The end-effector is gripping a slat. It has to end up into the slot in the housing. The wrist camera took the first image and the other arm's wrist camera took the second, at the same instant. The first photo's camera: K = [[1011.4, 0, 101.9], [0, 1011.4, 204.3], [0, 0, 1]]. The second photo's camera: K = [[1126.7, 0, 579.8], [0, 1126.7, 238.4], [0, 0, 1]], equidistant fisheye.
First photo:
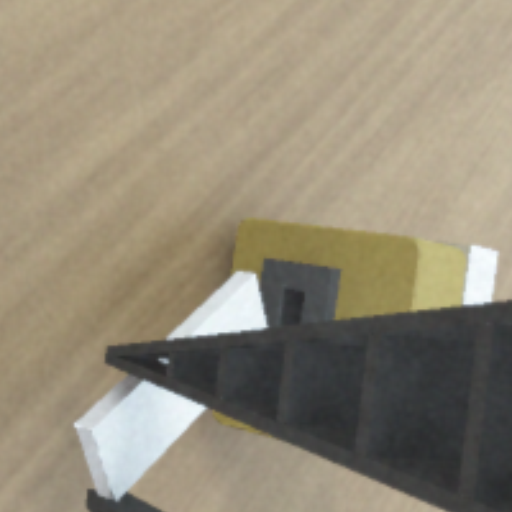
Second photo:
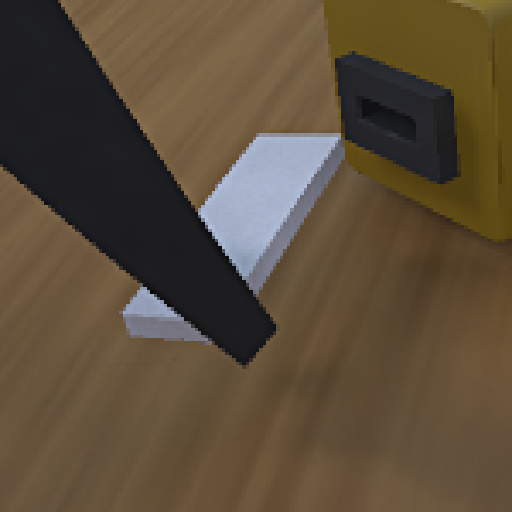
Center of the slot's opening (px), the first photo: [287, 327]
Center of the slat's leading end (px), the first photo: [254, 305]
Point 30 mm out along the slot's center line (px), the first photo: [210, 324]
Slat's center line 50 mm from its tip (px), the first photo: [96, 462]
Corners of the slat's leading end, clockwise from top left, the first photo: [238, 270], [255, 273], [270, 339], [253, 336]
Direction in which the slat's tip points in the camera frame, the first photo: [0.62, -0.46, 0.64]
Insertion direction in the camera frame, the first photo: [0.62, 0.11, 0.77]
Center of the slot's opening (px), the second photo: [385, 120]
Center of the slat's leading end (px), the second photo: [301, 144]
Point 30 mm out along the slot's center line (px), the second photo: [240, 186]
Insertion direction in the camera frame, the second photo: [0.68, -0.40, 0.61]
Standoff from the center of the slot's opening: 14.9 mm
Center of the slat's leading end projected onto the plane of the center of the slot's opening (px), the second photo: [370, 113]
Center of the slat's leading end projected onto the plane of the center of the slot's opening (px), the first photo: [290, 307]
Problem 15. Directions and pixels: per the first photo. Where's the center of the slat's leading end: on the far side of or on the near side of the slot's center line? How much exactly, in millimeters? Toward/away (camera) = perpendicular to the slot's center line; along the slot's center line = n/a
Near side, 0.5 mm
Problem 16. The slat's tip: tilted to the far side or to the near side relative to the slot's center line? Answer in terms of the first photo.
Near side
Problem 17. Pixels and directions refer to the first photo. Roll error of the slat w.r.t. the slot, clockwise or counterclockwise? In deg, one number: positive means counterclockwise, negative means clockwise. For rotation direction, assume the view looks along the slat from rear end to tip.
1
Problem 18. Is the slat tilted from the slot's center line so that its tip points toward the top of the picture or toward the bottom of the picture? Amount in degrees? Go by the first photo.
Up, 34°
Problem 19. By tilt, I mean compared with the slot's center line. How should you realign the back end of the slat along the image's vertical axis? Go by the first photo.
Tilt it up
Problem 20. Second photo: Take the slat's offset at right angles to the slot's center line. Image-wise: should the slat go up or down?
Down
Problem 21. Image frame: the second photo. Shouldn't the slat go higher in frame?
No
